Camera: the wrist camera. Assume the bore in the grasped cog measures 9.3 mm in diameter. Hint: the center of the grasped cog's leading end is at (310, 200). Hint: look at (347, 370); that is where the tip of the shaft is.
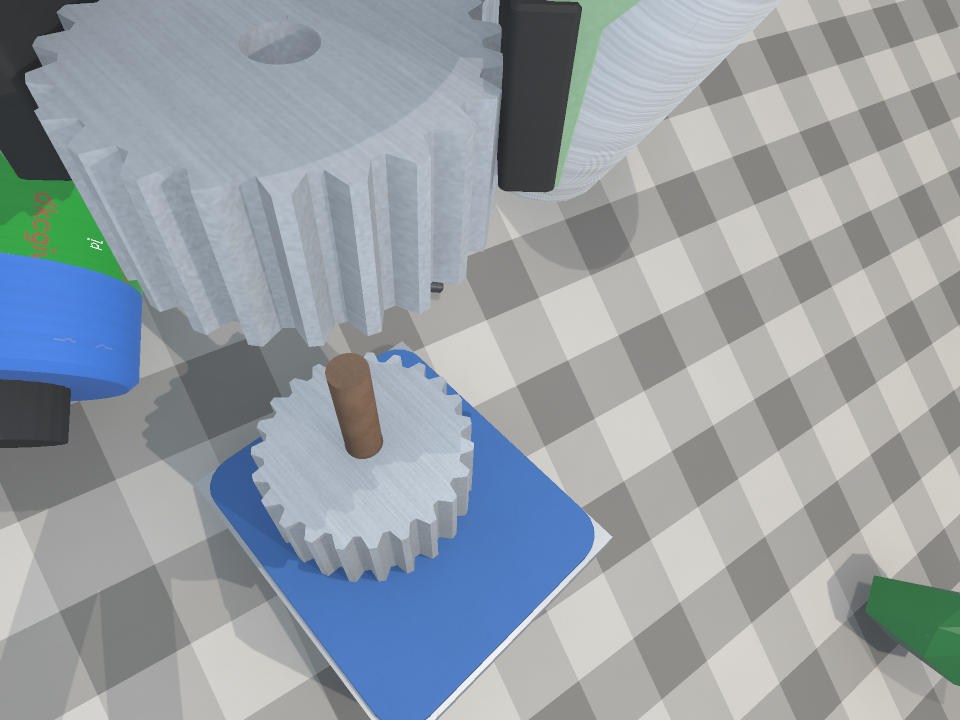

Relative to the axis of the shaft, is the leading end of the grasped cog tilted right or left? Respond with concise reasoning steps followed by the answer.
Leading end at (310, 200)
20 mm back along its center line: (285, 69)
If it were straight, that would be at (280, 69)
The difference has a component of 4.9 px right
At about 8.59 px/mm, that's 4.9 / 8.59 = 0.6 mm
Its tail end leans asin(0.6 / 20) = 2° that way, so its leading end points left
=> Left

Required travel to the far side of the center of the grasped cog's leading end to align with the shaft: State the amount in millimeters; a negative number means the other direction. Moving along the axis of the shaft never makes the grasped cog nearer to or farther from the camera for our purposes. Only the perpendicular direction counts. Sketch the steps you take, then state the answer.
Leading end at (310, 200), shaft at (347, 370)
Gap along the axis ≈ 45.8 mm
Pushed straight on, it lands at (350, 377)
Its miss has a component of 7.1 px to the near side
Scale that way ≈ 4.05 px/mm
Offset = 7.1 / 4.05 = 1.8 mm
=> 1.8

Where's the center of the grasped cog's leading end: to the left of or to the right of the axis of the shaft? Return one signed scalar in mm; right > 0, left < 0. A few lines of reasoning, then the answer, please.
Leading end at (310, 200), shaft at (347, 370)
Gap along the axis ≈ 45.8 mm
Pushed straight on, it lands at (350, 377)
Its miss has a component of 1.6 px right
Scale that way ≈ 5.05 px/mm
Offset = 1.6 / 5.05 = 0.3 mm
=> 0.3

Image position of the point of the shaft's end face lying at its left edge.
(325, 375)

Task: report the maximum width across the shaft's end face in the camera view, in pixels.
45 px

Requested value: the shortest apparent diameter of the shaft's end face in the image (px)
36 px

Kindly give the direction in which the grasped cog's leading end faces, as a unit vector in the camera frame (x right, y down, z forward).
[-0.06, 0.58, 0.81]

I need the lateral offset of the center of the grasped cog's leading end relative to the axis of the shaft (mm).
1.8 mm
